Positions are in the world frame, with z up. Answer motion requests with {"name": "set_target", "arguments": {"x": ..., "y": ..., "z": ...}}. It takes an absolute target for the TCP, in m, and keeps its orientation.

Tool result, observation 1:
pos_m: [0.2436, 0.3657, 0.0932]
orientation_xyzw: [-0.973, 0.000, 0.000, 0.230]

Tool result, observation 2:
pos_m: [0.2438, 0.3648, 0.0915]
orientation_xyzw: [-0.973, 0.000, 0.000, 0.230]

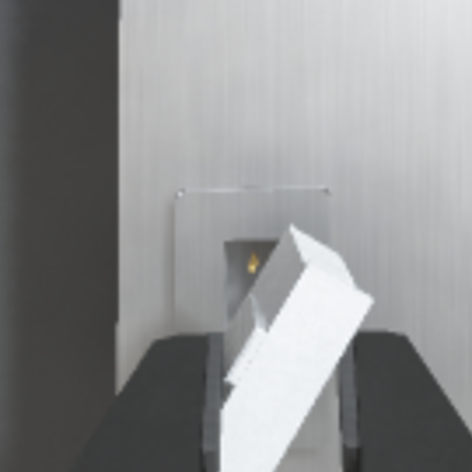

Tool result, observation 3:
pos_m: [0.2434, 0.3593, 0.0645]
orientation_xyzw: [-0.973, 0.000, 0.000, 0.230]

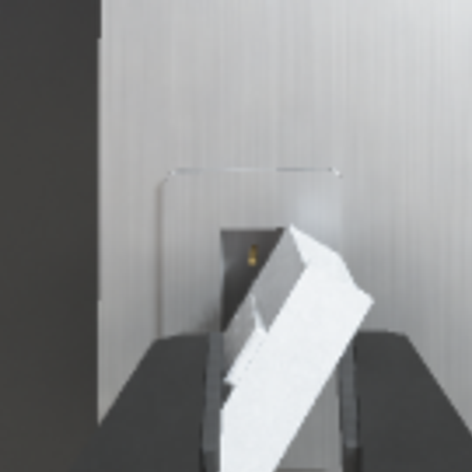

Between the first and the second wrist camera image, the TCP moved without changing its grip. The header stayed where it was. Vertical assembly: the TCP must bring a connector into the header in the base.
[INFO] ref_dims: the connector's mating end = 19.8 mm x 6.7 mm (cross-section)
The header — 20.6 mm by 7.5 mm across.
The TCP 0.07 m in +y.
{"name": "set_target", "arguments": {"x": 0.2434, "y": 0.4293, "z": 0.0645}}
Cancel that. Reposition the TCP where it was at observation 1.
{"name": "set_target", "arguments": {"x": 0.2436, "y": 0.3657, "z": 0.0932}}
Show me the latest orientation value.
[-0.973, 0.000, 0.000, 0.230]
